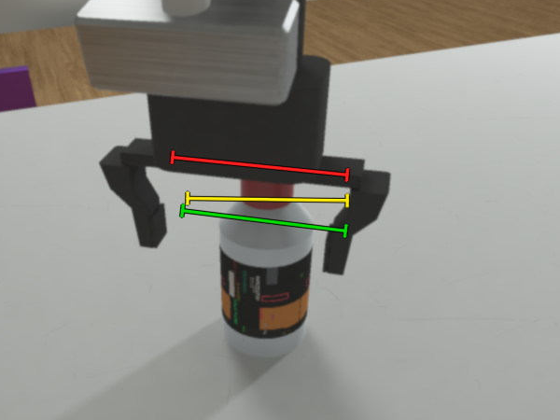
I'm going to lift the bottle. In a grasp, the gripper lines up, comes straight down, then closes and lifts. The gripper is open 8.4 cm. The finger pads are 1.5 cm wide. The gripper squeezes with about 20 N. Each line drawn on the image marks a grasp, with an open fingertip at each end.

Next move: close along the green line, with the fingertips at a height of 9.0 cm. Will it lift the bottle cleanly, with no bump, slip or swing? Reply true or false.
false
